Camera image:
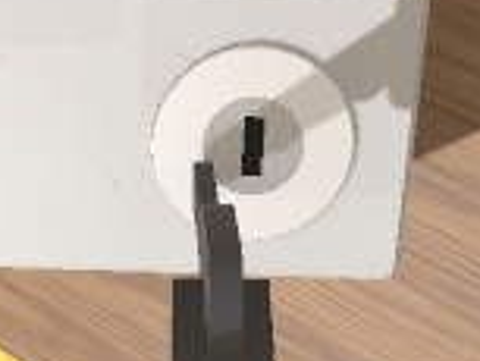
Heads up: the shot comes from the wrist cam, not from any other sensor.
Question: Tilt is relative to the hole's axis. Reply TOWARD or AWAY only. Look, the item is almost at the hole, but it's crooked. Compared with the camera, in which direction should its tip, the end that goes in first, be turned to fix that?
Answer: AWAY
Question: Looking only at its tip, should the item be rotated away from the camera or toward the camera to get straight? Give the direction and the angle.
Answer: Away from the camera, 3°
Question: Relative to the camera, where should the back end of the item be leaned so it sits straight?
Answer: Toward the camera
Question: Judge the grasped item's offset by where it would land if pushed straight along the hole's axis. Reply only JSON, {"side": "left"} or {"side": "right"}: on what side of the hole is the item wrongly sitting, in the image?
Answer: {"side": "left"}
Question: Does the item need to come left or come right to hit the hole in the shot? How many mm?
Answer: Right, 8.0 mm
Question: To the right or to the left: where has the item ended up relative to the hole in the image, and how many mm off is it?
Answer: To the left, 8.0 mm
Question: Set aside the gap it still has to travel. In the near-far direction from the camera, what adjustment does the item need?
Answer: Move it nearer the camera.
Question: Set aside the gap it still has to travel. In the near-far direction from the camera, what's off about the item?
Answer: It's too far from the camera.
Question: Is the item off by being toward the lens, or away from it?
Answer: Away from the lens, 3.5 mm.
